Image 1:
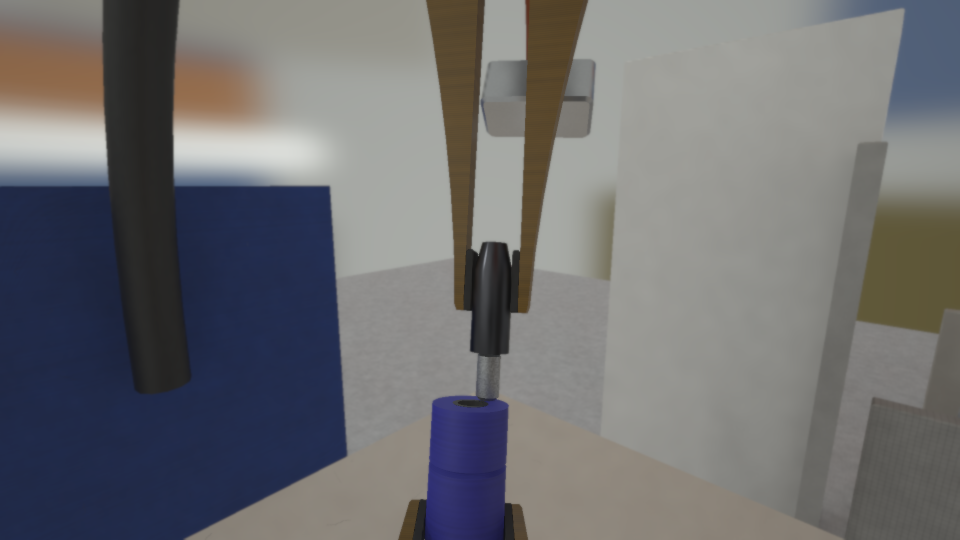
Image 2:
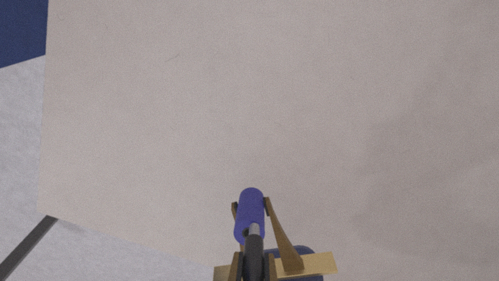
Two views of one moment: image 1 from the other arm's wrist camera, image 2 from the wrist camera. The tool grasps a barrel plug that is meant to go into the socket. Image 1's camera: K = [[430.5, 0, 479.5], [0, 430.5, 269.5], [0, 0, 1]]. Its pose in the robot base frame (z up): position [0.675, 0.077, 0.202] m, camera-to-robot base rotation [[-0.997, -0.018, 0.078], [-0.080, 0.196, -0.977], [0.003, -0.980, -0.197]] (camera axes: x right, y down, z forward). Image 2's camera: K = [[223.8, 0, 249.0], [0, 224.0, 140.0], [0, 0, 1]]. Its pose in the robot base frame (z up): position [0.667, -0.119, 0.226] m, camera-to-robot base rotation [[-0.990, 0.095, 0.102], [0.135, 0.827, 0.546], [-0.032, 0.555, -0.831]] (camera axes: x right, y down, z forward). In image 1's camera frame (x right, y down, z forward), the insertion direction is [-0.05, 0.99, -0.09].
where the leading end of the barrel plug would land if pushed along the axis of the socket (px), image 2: x=254, y=225
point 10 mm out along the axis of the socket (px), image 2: x=248, y=247
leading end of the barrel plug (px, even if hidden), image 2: x=254, y=226
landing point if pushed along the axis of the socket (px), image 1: x=487, y=400

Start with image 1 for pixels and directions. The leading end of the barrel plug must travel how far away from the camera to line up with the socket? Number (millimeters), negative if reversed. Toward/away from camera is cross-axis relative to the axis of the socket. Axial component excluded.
-4.4
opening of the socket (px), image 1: x=470, y=403
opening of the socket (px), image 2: x=249, y=233
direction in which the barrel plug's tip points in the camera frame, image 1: [-0.05, 1.00, -0.06]

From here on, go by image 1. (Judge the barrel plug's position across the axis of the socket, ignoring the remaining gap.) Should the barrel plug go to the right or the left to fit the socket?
It should go to the left.

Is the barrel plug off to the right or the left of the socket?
It's off to the right.
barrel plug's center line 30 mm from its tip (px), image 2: x=253, y=276
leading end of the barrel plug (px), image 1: x=487, y=399

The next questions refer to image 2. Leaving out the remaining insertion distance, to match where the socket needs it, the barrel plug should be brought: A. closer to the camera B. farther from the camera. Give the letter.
B
